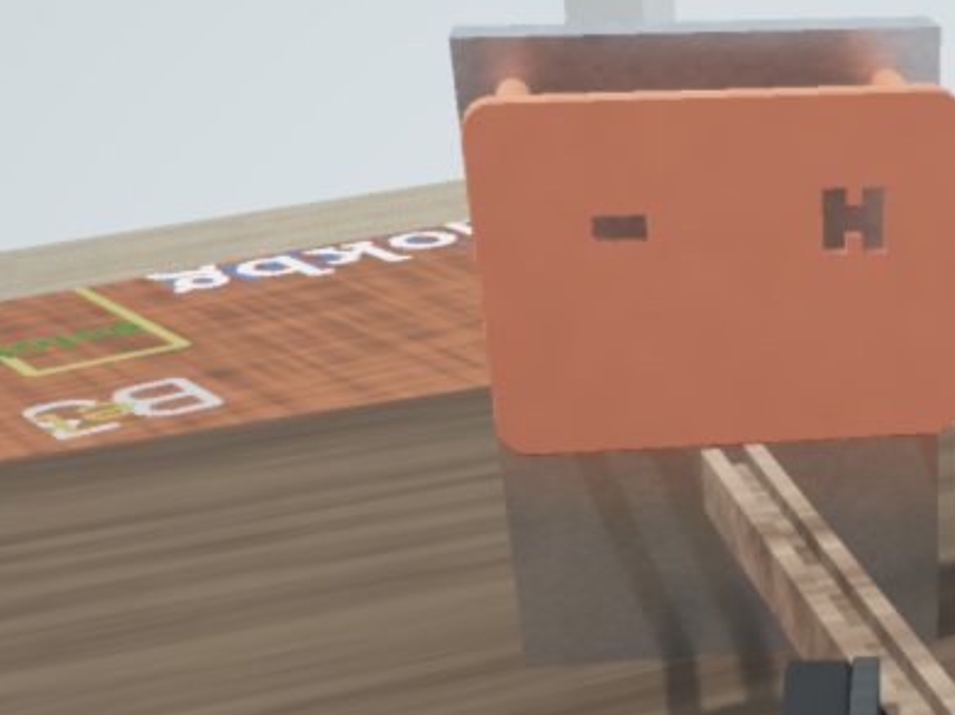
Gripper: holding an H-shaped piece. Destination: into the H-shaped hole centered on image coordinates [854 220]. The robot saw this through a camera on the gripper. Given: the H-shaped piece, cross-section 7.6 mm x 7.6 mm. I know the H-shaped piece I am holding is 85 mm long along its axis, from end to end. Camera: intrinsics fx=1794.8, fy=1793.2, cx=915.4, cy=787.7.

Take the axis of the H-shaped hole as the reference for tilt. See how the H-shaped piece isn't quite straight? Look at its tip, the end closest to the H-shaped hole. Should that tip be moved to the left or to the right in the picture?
Right

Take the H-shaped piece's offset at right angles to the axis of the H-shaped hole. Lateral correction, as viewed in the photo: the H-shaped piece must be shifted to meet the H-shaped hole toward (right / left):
Right

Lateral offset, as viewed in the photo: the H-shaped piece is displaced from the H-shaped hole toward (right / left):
Left

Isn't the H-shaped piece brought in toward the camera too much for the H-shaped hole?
No
